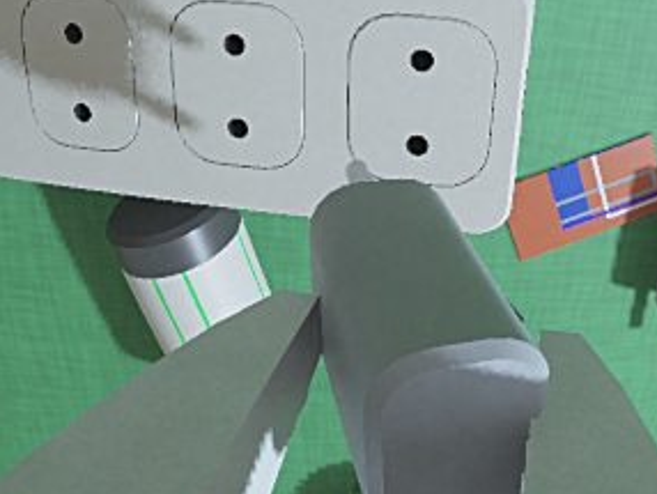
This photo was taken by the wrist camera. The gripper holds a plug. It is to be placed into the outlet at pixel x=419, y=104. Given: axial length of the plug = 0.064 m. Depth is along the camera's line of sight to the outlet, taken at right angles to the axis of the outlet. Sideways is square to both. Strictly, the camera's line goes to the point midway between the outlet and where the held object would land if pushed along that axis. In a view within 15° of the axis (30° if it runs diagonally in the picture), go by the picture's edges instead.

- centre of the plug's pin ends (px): (356, 216)
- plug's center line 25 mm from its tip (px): (385, 288)
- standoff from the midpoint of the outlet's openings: 23.4 mm
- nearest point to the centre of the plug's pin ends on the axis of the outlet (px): (403, 155)
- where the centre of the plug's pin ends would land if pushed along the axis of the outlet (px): (376, 159)
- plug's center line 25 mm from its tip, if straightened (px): (328, 296)
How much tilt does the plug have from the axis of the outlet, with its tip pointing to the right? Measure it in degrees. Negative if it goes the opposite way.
-19
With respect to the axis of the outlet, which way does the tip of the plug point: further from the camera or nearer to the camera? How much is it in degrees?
9° further
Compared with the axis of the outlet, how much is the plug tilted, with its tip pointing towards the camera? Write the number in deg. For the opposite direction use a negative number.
-9
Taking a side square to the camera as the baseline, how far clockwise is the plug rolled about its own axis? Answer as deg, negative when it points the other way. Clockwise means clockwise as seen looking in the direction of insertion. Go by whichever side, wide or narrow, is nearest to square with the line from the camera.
18
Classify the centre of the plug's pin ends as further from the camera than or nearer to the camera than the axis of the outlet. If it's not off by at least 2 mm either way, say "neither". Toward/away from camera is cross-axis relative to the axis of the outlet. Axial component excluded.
further
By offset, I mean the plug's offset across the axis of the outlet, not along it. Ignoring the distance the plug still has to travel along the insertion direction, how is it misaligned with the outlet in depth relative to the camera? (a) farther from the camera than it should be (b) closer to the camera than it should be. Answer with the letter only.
a
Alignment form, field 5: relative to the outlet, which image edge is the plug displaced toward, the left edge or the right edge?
Left edge
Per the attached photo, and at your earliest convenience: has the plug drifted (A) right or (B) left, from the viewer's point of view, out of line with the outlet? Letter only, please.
B
